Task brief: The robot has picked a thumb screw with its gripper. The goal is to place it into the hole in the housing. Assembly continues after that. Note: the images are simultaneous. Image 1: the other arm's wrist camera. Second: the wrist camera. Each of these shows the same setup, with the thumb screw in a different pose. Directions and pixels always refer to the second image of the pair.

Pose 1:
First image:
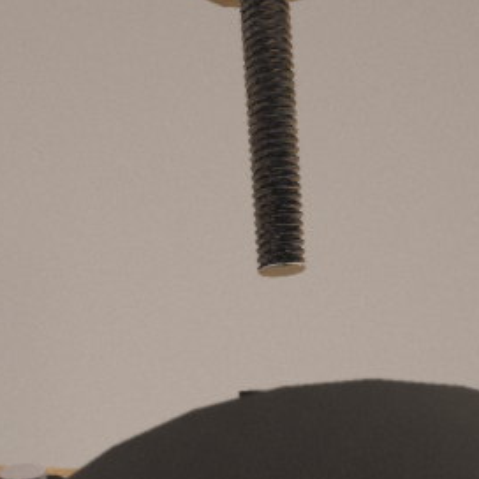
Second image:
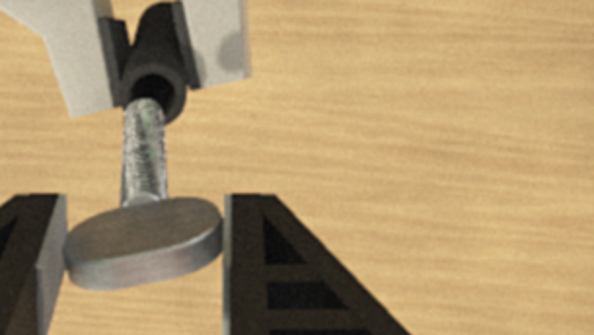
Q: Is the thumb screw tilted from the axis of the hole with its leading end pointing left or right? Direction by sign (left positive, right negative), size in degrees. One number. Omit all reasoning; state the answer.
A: 4
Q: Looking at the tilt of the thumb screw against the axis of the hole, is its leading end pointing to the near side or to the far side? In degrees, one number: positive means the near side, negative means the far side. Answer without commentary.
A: 0
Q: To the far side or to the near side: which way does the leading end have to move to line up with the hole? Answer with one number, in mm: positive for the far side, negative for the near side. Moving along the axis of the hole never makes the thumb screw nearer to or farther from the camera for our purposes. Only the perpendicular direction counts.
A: 1.7
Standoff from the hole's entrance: 14.1 mm

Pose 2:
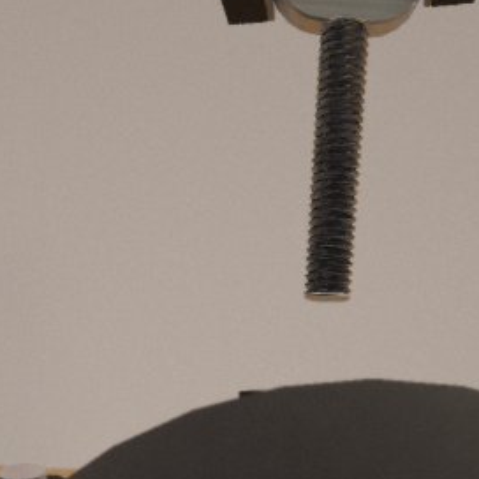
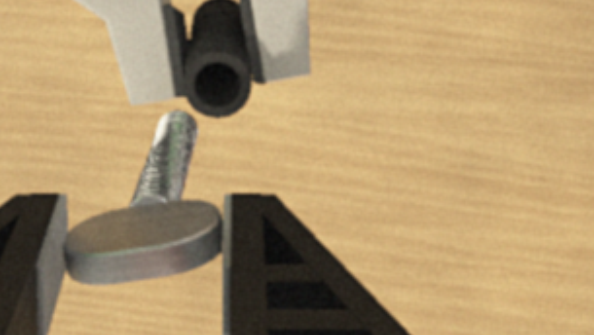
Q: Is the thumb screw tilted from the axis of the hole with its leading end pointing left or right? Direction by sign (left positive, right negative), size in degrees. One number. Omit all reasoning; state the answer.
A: -3
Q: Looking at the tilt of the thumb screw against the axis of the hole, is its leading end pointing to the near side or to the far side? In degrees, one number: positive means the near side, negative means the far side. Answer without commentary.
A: 0
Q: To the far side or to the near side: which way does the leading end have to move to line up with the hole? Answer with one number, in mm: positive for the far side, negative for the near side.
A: -3.4
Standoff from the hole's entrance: 11.5 mm

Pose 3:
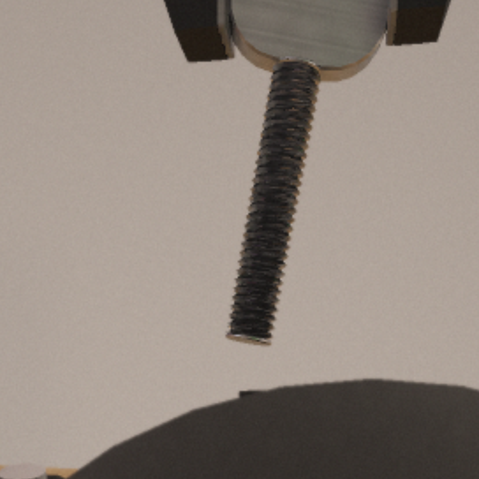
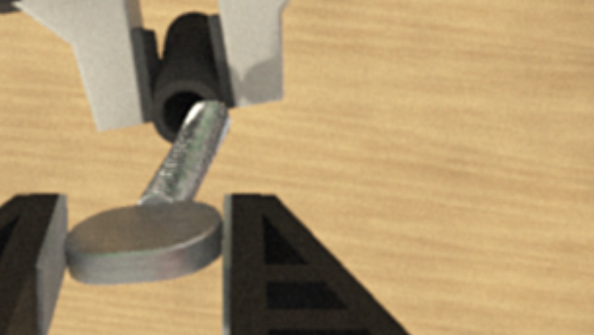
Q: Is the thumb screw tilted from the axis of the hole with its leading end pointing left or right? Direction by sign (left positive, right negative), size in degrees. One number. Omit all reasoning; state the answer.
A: -10
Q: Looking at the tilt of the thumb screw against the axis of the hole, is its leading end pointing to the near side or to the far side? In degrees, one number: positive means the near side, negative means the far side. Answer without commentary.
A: 1
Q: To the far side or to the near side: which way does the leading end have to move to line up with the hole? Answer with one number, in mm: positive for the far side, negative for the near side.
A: 1.8
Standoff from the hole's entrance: 6.0 mm

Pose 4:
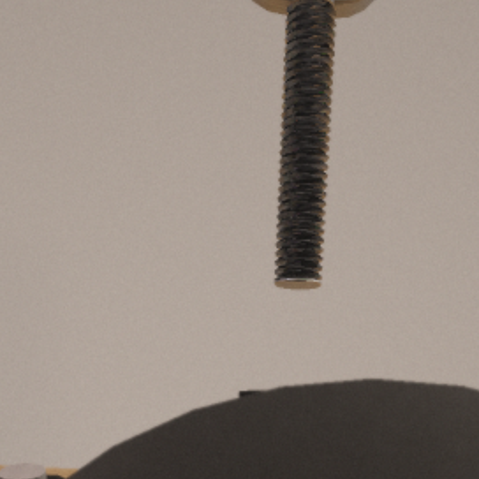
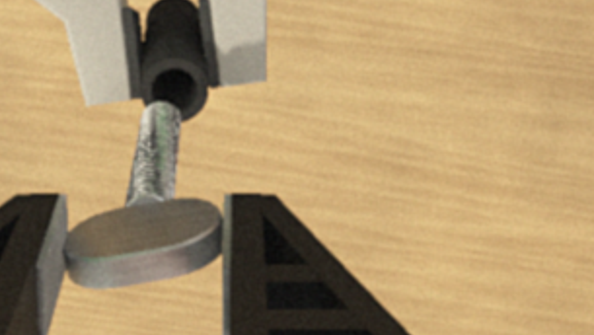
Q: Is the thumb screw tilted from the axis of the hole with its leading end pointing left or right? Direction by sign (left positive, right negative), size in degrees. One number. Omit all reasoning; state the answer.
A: -2
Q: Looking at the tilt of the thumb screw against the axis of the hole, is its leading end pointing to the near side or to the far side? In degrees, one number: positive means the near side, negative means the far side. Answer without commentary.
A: 0
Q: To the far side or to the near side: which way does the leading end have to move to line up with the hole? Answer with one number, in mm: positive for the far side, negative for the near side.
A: 0.2
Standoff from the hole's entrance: 12.7 mm
